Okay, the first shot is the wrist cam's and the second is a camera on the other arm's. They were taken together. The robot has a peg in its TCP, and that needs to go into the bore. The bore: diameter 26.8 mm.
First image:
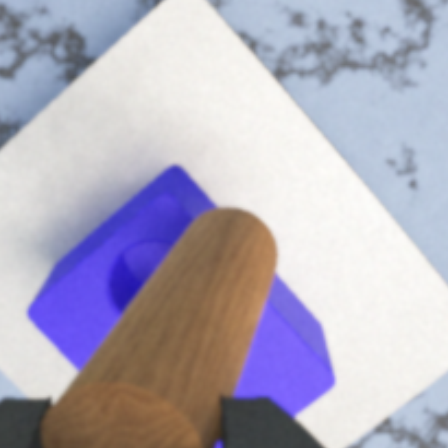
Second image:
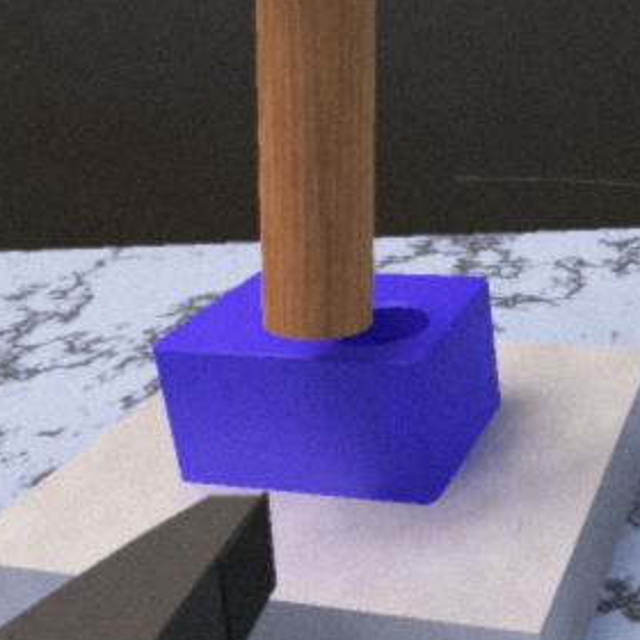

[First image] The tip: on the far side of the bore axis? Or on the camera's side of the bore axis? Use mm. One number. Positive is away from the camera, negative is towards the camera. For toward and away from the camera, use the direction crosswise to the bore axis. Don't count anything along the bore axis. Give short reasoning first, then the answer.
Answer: The first image: tip at (229, 254), bore at (155, 287)
The second image: tip at (318, 320), bore at (380, 323)
Let g be the gap along the axis, d the offset away from the first image's camera, and s the offset to the right in the first image
s ≈ 18.8 mm
In the first image it looks -13.6 mm out along the axis: 0.35 g + 0.93 d - 0.1 s = -13.6
In the second image it looks 2.9 mm out along the axis: 0.92 g + 0.38 d - 0.08 s = 2.9
Solving: g = 11.8 mm, d = -17.1 mm
Answer: -17.1
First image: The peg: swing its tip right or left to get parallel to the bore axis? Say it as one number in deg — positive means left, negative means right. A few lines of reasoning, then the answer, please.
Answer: Tip at (229, 254)
50 mm back along its center line: (193, 322)
If it were straight, that would be at (228, 325)
The difference has a component of 34.5 px left
At about 4.74 px/mm, that's 34.5 / 4.74 = 7.3 mm
Its tail end leans asin(7.3 / 50) = 8° that way, so its tip points right
Answer: 8
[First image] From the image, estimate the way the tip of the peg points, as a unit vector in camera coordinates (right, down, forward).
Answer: [0.21, -0.19, 0.96]
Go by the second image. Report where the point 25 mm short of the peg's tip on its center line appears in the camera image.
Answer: (317, 222)
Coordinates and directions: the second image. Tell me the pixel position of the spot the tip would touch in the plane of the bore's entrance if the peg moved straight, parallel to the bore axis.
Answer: (325, 364)
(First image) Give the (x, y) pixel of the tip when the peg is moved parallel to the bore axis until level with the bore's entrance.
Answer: (230, 241)
